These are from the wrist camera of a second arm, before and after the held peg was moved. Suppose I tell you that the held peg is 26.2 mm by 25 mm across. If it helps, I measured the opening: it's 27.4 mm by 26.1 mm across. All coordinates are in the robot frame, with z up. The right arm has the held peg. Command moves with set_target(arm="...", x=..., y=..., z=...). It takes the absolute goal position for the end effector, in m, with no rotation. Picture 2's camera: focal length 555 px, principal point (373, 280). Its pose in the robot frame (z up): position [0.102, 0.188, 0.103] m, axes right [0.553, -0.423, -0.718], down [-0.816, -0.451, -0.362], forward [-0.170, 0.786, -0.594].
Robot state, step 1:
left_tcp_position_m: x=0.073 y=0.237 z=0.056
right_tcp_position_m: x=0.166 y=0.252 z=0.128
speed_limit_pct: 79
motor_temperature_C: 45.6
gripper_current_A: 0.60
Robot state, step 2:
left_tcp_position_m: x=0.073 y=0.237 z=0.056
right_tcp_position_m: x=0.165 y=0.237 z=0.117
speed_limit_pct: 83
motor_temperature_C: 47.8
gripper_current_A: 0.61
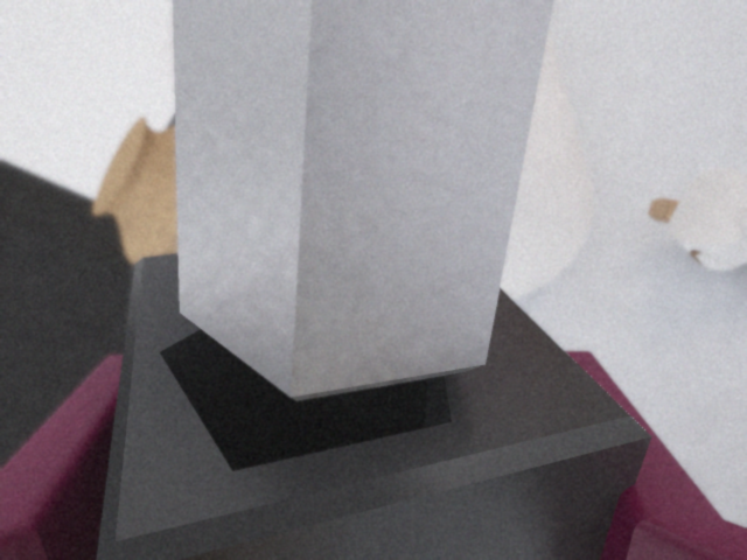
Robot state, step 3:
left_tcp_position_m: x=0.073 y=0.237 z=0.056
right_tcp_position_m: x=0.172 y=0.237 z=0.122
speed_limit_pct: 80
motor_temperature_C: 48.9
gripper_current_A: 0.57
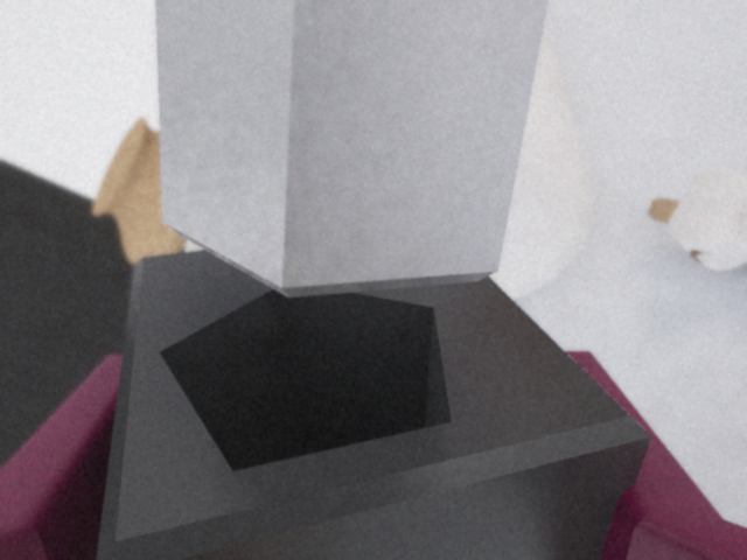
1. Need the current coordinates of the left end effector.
x=0.073 y=0.237 z=0.056
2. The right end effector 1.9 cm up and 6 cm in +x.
set_target(arm="right", x=0.232, y=0.237, z=0.141)
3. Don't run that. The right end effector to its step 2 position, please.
set_target(arm="right", x=0.165, y=0.237, z=0.117)
